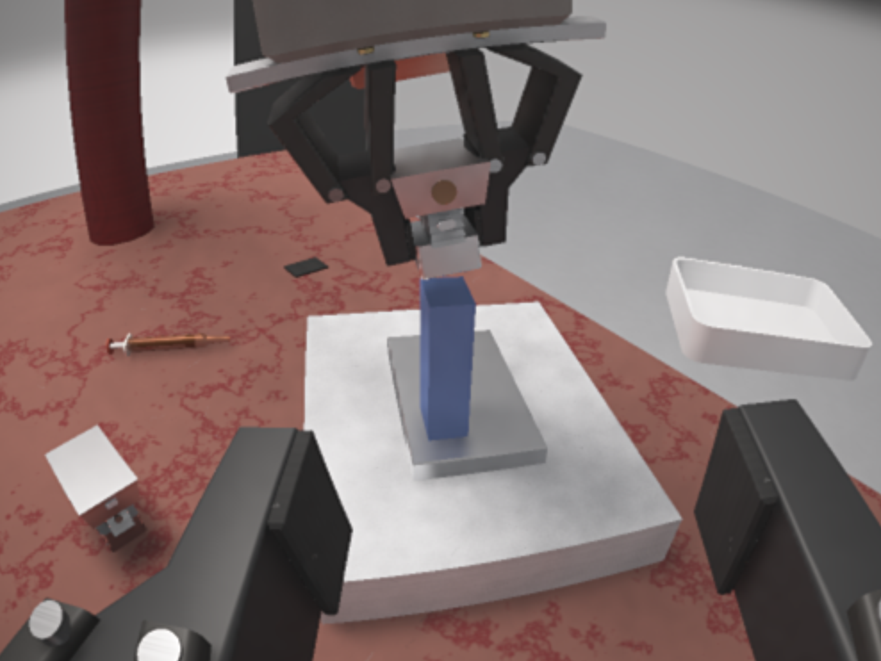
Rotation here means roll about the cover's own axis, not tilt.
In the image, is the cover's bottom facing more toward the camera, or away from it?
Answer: Away
